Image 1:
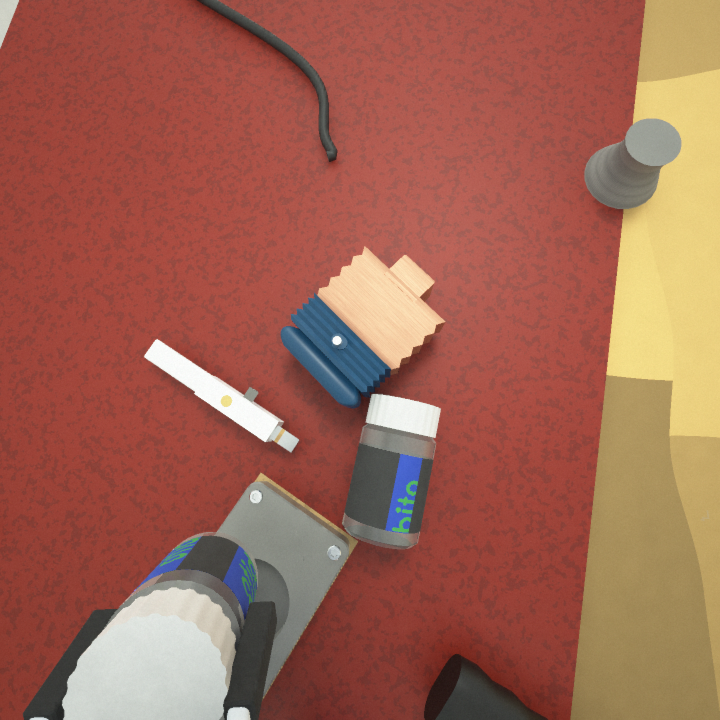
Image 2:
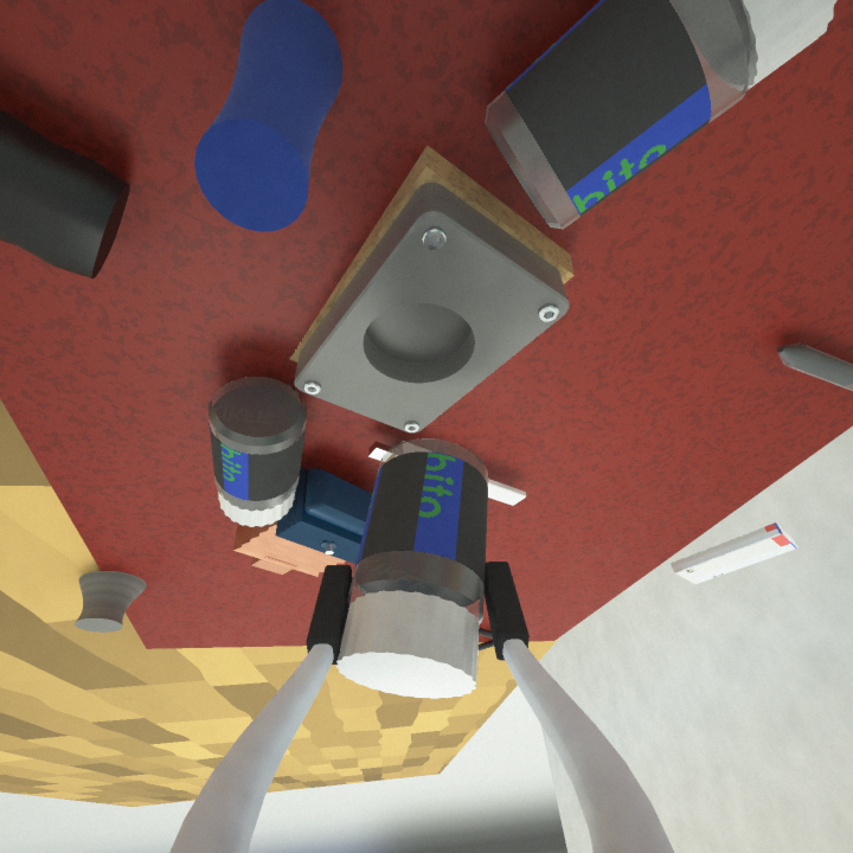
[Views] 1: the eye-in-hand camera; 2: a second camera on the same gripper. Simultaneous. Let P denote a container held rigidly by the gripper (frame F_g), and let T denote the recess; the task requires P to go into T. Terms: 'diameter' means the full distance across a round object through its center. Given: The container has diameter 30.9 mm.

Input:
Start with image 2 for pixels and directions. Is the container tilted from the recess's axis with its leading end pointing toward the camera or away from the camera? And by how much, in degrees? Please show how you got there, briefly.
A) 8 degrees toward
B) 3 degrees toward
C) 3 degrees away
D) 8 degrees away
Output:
If it were straight, the container would be seen about 60° from end-on
It's seen about 52° from end-on
Its tail end leans 60 - 52 = 8° toward the camera, so its leading end points away from the camera
So: D

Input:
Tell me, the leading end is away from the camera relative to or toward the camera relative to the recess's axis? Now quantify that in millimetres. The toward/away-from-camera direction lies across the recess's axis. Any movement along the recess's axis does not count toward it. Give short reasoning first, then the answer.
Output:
Image 2: leading end at [434, 469], recess at [419, 346]
Image 1: leading end at [209, 580], recess at [247, 604]
Let g be the gap along the axis, d the offset away from image 2's camera, and s the offset to the right in image 2
s ≈ 3.3 mm
In image 2 it looks 34.7 mm out along the axis: 0.71 g + 0.7 d - 0.01 s = 34.7
In image 1 it looks 2.8 mm out along the axis: 0.36 g - 0.66 d + 0.66 s = 2.8
Solving: g = 32.4 mm, d = 16.7 mm
So: Away, 16.7 mm

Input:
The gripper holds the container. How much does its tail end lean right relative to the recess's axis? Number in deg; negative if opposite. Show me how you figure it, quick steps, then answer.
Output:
Leading end at [434, 469]
50 mm back along its center line: [408, 653]
If it were straight, that would be at [441, 663]
The difference has a component of 32.2 px left
At about 4.56 px/mm, that's 32.2 / 4.56 = 7.1 mm
Its tail end leans asin(7.1 / 50) = 8° that way, so its leading end points right
So: -8
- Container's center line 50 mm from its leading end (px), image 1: [155, 680]
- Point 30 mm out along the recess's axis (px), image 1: [221, 635]
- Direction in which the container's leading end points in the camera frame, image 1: [-0.15, 0.13, 0.98]
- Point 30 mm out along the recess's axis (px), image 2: [420, 430]
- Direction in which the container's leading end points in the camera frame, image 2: [0.12, -0.73, 0.68]
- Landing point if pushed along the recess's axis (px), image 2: [430, 382]
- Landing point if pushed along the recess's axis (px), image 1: [239, 558]
